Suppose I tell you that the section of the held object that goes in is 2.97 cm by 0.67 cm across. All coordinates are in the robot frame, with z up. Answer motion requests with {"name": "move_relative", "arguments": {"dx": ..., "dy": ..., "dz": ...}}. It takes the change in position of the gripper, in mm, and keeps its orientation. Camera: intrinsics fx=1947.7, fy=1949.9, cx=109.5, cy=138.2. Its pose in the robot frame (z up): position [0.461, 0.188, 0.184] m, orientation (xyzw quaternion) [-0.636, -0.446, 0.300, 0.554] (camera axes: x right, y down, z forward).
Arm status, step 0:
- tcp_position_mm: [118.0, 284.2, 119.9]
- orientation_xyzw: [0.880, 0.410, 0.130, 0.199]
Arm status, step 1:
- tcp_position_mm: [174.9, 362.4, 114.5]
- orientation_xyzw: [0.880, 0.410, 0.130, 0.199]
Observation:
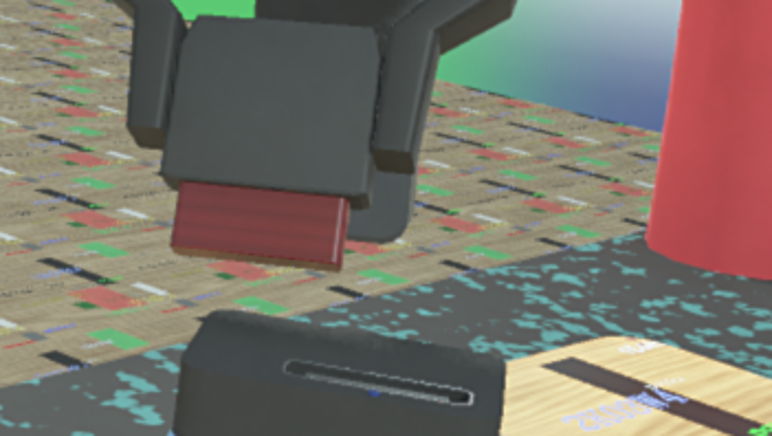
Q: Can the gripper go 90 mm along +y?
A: {"name": "move_relative", "arguments": {"dx": 0.0, "dy": 90.0, "dz": 0.0}}
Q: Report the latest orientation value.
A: [0.880, 0.410, 0.130, 0.199]
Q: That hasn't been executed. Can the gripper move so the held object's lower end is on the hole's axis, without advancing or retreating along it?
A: {"name": "move_relative", "arguments": {"dx": 25.4, "dy": 11.0, "dz": 0.0}}
